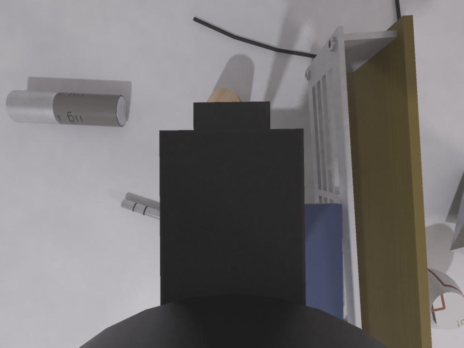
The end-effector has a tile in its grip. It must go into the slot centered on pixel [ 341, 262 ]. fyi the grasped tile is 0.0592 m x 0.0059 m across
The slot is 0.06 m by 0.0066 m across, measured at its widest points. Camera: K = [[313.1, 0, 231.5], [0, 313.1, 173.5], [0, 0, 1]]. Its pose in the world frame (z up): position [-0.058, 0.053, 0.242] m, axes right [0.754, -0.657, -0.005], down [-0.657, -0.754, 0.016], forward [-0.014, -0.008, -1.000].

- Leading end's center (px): (340, 266)
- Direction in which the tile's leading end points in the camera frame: [1.00, -0.01, -0.02]
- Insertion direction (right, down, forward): [1.00, -0.07, -0.01]
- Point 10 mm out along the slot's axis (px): (321, 264)
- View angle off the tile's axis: 72.8°
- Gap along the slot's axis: 1.9 mm
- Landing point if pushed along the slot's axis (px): (344, 266)
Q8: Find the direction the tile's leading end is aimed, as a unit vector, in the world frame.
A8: [0.76, -0.65, 0.01]
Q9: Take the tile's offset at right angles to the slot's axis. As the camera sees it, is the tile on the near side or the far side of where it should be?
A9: the near side
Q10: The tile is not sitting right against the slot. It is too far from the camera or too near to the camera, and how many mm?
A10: Too near to the camera, by 3.8 mm.
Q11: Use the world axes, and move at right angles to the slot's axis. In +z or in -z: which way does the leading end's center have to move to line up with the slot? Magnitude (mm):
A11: -z, 4.2 mm
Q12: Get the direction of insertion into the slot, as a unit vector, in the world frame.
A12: [0.80, -0.61, 0.00]
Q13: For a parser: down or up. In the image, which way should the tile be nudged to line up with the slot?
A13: up
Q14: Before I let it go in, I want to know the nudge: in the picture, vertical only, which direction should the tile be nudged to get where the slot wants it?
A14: Up
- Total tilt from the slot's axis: 3.4°
